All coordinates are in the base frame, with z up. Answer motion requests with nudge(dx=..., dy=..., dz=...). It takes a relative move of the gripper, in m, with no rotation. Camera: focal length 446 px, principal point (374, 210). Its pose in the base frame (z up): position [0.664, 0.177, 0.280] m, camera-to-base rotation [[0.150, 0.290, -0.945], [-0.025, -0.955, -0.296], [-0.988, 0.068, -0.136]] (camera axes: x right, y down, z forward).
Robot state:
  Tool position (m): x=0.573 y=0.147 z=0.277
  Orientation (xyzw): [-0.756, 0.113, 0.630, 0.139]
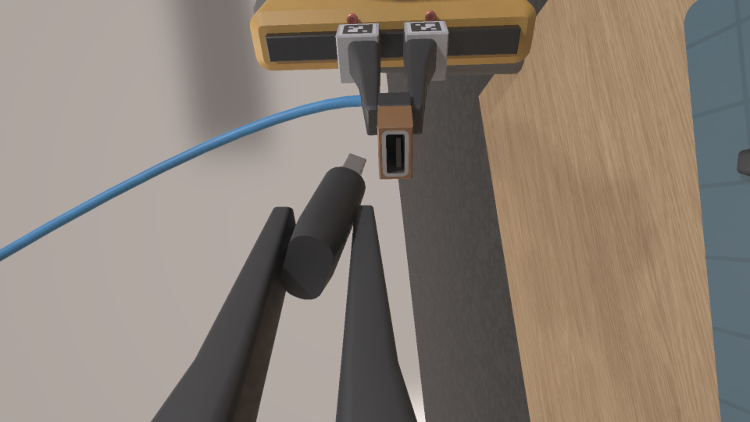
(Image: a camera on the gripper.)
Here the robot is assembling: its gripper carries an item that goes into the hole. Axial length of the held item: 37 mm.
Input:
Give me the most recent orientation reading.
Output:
[-0.756, 0.113, 0.630, 0.139]

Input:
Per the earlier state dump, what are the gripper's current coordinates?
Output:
x=0.573 y=0.147 z=0.277

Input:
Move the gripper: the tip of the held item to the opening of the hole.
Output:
nudge(dx=-0.014, dy=0.002, dz=-0.014)
